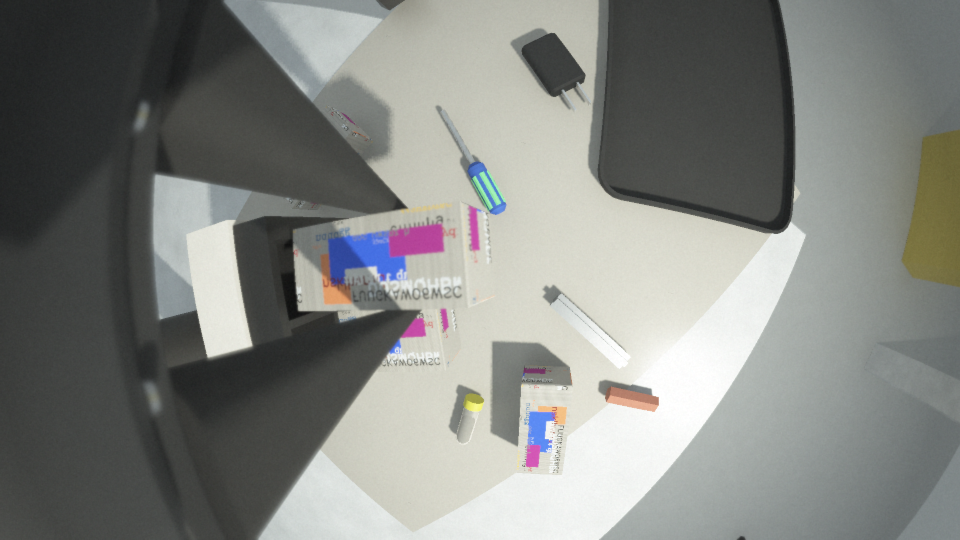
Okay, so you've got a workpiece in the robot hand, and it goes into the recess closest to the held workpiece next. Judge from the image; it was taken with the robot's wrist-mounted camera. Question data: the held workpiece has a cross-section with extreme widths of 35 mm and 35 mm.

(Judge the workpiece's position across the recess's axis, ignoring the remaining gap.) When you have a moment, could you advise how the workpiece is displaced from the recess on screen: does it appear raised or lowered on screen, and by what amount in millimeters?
Raised, 2.1 mm

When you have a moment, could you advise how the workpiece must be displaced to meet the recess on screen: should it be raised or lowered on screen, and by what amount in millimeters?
Lowered, 2.1 mm

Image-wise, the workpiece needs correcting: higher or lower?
Lower

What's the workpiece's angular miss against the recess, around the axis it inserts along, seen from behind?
5 degrees clockwise

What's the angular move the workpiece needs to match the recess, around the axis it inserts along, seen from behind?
5 degrees counterclockwise

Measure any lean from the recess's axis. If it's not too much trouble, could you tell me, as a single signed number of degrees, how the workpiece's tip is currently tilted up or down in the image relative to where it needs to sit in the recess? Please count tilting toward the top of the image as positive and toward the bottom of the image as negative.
+2°

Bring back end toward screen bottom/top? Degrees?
Toward screen top, 2°

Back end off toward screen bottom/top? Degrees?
Toward screen bottom, 2°

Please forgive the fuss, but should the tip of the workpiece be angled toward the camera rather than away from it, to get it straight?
Yes

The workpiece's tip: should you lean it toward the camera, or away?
toward
